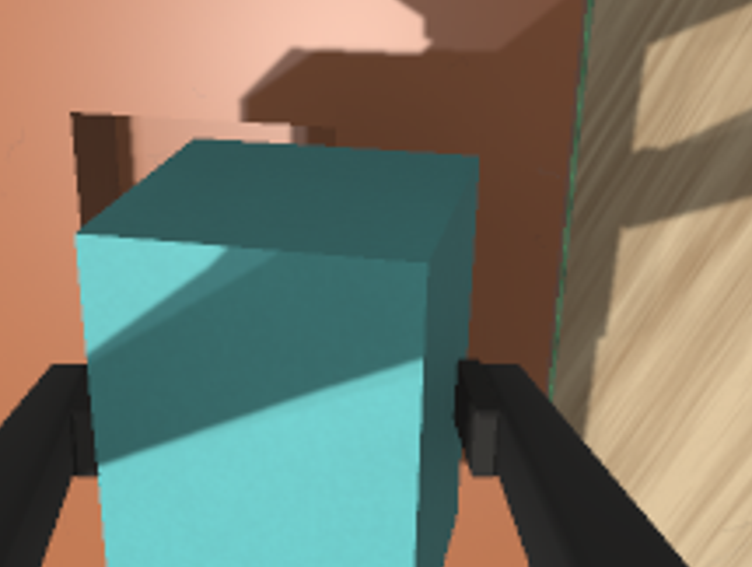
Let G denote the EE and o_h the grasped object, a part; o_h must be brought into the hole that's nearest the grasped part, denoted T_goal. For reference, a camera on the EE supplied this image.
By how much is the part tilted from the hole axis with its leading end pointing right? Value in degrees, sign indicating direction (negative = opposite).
0.3
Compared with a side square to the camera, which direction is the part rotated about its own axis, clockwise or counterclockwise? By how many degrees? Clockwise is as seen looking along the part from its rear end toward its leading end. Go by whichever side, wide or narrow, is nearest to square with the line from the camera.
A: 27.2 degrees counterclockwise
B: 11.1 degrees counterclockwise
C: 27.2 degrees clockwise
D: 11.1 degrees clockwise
A
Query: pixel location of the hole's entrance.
(207, 300)
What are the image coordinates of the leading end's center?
(331, 336)
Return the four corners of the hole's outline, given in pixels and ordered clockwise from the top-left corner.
(70, 112), (335, 127), (332, 473), (100, 444)
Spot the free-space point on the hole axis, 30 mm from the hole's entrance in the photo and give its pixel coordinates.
(110, 414)
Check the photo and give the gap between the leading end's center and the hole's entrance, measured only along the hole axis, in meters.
0.0096 m
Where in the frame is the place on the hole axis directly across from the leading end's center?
(179, 332)
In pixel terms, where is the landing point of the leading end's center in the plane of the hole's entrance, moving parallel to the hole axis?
(351, 303)
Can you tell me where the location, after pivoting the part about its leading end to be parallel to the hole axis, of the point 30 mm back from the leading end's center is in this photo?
(253, 471)
